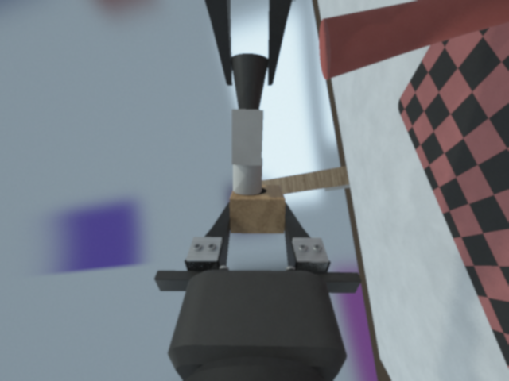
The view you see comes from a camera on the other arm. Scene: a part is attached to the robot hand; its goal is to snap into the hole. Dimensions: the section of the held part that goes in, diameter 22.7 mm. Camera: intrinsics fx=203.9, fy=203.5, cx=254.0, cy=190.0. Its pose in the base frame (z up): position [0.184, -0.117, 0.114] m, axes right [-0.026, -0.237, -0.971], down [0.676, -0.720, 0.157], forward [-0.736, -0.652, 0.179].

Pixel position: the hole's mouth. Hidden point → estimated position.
[252, 190]

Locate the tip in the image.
[247, 191]

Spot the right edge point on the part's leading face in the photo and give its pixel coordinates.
[260, 191]

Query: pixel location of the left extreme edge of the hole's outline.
[238, 190]

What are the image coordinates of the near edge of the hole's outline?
[252, 195]

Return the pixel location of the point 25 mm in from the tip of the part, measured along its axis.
[247, 159]

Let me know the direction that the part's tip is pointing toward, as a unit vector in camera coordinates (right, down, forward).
[-0.03, 0.96, 0.27]

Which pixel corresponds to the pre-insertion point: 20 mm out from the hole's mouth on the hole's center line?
[252, 166]

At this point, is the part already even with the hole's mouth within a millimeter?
yes

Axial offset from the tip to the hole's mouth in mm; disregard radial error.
0.5 mm

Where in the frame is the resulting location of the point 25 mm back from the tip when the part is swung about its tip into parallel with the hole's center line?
[247, 159]

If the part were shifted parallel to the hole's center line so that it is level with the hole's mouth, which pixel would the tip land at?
[247, 191]

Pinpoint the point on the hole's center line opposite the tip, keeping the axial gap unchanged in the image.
[252, 189]

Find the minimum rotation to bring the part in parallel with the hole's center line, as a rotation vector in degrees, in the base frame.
[1, 0, -1]

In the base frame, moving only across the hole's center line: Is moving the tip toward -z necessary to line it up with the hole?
yes

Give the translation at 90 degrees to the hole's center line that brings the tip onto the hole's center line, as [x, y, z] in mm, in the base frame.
[-2.7, -2.1, -3.6]

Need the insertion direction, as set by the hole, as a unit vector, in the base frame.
[0.43, -0.88, 0.20]

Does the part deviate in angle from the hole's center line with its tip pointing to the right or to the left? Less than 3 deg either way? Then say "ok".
ok

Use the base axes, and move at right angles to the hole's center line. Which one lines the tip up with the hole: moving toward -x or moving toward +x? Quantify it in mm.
Hard to tell from this view: somewhere between 8.0 mm -x and 5.0 mm +x. I'd look again from closer, or from another side.

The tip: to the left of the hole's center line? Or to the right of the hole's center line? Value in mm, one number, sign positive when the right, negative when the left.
-4.2

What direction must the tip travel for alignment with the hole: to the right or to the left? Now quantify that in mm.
4.2 mm right

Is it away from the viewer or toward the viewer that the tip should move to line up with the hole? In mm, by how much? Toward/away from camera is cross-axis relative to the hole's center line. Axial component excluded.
Unclear from this view: probably between 5.0 mm toward and 7.0 mm away. I'd look again from closer, or from another side.

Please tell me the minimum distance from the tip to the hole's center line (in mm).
5.0
